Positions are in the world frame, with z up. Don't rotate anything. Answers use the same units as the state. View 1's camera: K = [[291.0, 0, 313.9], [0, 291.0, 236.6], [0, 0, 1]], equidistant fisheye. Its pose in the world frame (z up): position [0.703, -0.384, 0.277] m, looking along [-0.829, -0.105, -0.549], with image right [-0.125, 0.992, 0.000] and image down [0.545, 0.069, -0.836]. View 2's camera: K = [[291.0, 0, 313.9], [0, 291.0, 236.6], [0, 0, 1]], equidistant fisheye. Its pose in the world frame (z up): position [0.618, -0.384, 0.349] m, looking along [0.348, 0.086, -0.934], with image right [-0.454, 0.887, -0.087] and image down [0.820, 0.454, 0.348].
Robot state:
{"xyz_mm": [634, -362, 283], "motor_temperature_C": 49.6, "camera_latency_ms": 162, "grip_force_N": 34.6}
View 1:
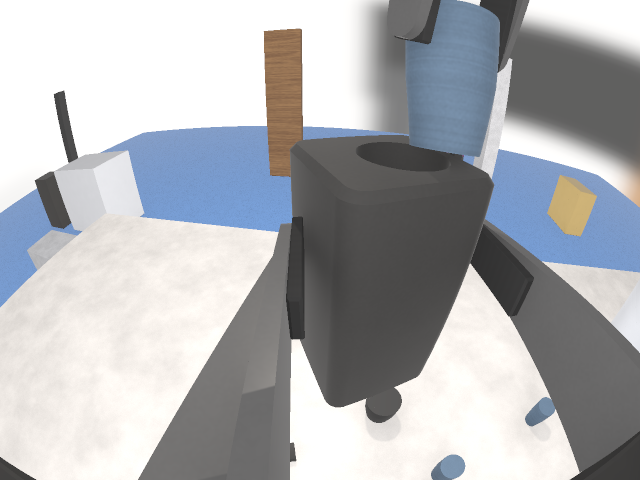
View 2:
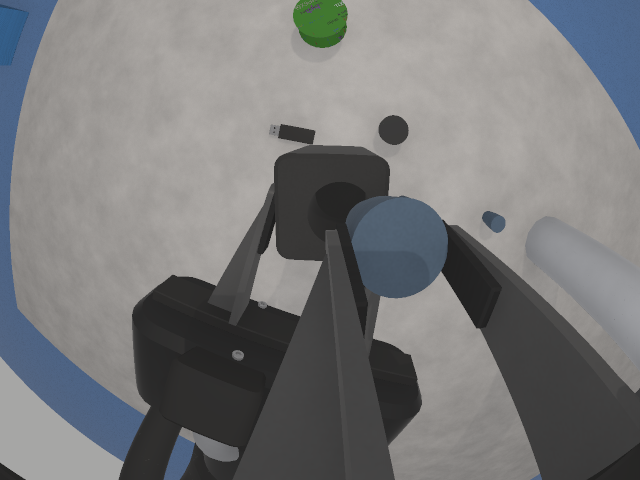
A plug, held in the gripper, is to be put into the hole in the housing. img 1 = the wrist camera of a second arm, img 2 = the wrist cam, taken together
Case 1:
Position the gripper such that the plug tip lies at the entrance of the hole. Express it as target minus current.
[2, -10, -2]
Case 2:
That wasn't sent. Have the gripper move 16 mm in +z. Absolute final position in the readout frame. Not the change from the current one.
[634, -362, 299]
